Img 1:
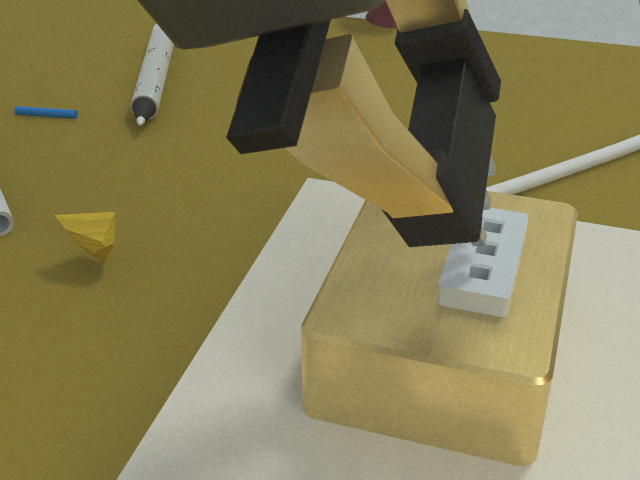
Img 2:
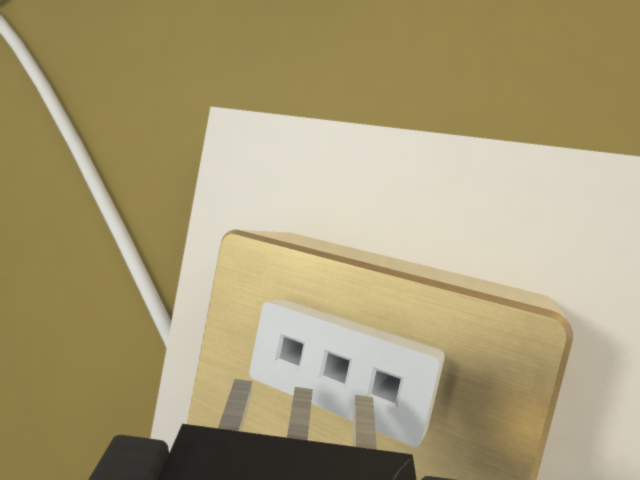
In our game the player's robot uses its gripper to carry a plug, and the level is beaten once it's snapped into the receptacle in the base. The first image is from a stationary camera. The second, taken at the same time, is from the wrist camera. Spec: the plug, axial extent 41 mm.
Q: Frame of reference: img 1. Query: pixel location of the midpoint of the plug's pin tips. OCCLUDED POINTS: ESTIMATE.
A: [484, 204]
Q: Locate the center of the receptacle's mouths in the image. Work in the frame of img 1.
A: [485, 247]
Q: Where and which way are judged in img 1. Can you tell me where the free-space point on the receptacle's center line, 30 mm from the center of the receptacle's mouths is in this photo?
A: [496, 158]
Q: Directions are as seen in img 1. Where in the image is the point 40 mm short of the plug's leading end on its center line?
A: [434, 116]
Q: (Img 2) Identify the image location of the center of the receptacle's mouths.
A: [335, 368]
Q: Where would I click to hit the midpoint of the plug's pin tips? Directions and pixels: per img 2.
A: [302, 394]
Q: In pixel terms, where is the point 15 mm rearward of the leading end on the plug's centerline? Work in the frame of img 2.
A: [294, 460]
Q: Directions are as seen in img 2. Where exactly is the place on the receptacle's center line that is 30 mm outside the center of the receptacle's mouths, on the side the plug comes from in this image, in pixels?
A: [265, 416]
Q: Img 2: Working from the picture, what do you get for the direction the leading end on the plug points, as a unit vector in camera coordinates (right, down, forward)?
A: [0.06, -0.41, 0.91]
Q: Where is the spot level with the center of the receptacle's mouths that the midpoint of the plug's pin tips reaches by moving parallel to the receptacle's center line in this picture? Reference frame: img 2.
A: [330, 375]
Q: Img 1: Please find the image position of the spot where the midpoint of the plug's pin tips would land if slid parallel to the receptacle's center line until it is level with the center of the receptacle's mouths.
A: [480, 245]
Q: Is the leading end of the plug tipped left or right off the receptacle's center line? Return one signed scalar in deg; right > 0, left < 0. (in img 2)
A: -19
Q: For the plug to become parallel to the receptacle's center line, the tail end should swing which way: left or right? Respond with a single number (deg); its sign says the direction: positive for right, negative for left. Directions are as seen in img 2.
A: -19
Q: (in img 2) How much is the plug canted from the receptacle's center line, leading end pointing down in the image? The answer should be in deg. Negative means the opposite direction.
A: -25
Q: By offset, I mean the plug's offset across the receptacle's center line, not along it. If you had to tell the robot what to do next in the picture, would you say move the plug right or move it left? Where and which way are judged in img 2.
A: I'd say move it right.
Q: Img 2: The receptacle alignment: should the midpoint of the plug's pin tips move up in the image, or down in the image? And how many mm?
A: up, 1.6 mm
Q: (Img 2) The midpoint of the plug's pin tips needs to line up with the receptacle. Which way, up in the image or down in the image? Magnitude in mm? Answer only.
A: up, 1.6 mm
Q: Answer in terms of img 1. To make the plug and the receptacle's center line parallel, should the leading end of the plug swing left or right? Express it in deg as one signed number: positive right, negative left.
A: -22
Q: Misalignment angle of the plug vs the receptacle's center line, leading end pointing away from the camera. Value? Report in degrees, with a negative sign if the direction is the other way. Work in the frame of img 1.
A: +24
